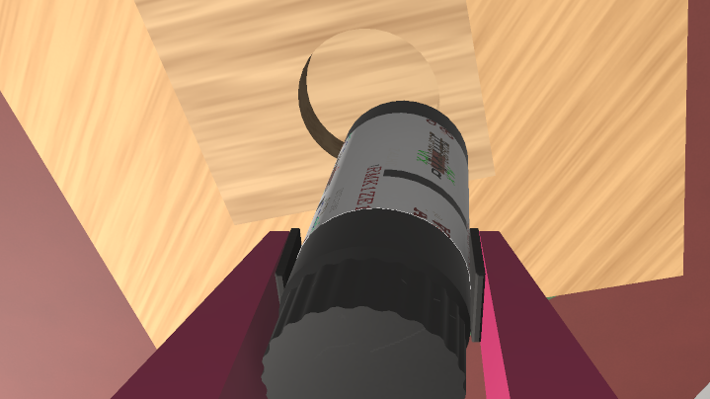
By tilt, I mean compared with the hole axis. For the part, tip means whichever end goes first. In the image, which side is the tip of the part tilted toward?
Right

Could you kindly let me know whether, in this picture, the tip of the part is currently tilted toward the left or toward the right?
The tip is tilted toward the right.

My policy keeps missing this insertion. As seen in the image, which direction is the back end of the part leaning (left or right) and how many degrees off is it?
Left, 2 degrees

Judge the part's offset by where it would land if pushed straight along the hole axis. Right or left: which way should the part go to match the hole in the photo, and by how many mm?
Left, 12.1 mm

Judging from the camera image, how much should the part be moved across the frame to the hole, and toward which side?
12.1 mm toward the left

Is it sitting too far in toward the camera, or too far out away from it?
Too far out away from it
